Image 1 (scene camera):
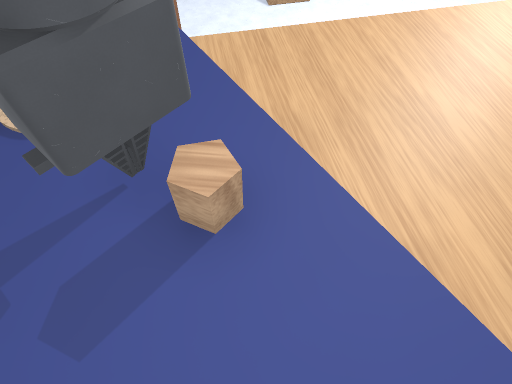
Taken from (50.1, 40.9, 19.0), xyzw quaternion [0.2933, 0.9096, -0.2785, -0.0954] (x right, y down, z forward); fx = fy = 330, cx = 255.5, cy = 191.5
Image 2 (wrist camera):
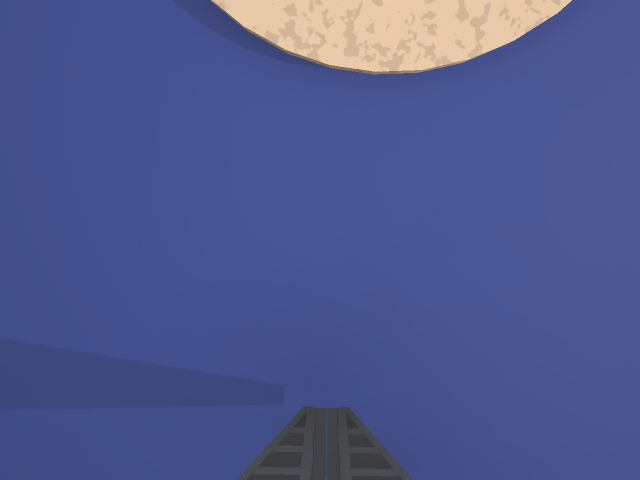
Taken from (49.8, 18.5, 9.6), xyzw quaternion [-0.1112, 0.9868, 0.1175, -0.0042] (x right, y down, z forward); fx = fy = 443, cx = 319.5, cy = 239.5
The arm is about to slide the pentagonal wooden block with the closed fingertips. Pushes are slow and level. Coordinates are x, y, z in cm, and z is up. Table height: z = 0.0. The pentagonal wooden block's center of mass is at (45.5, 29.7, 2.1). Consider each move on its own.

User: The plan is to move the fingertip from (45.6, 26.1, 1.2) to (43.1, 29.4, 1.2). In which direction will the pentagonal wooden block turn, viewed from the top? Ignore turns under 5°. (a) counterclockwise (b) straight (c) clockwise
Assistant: c

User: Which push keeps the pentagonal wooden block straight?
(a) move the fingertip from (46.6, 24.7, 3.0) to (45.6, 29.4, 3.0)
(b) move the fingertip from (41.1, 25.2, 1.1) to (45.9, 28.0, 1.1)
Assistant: (a)

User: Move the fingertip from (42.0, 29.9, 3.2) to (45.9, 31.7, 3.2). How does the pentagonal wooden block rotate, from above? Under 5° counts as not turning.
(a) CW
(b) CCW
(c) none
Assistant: a

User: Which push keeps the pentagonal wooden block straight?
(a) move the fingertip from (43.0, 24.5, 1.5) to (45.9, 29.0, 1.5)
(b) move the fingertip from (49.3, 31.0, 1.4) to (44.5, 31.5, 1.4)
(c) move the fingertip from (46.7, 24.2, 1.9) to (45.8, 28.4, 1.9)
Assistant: (c)
